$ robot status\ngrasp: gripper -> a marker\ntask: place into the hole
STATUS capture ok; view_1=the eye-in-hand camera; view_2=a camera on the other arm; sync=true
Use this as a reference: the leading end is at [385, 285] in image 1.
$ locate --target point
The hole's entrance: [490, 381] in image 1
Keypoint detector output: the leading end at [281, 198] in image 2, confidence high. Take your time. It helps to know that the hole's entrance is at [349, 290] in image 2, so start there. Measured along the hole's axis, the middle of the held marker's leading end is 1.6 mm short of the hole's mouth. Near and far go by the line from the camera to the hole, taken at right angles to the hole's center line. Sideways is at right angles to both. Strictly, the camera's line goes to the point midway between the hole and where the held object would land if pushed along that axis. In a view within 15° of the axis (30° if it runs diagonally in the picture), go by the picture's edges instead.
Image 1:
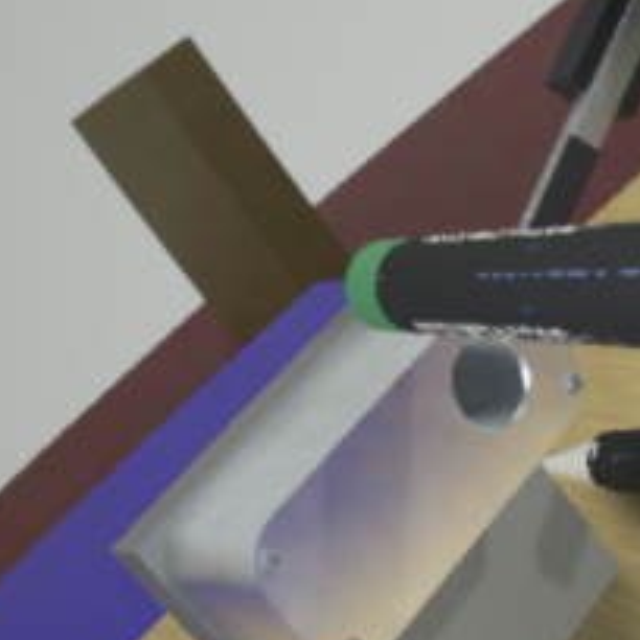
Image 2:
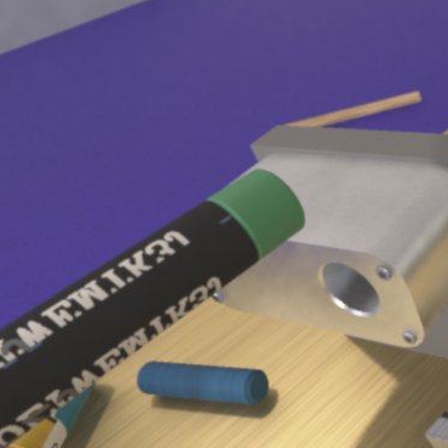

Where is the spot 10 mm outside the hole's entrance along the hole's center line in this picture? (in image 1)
[520, 377]
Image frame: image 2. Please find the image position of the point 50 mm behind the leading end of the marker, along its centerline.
[81, 334]
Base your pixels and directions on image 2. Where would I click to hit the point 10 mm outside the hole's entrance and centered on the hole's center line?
[327, 315]
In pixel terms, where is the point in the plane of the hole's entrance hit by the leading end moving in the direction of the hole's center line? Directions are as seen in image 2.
[285, 194]
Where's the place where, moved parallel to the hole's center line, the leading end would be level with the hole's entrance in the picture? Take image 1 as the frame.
[381, 286]
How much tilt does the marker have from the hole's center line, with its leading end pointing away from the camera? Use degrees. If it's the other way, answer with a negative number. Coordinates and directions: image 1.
9
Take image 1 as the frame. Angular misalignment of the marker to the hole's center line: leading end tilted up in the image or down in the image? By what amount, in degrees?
Up, 6°
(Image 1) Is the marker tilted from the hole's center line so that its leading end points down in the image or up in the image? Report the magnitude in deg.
Up, 6°
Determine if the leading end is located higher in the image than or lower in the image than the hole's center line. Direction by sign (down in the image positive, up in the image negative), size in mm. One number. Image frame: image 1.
-22.0
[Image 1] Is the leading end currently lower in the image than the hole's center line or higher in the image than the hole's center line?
Higher
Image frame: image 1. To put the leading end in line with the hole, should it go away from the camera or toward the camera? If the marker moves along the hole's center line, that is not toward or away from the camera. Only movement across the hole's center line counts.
Away
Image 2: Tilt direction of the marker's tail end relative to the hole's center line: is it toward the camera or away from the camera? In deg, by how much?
Away, 9°
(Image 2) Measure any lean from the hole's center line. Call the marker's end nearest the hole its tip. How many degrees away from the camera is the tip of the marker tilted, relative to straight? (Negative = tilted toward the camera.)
-9°
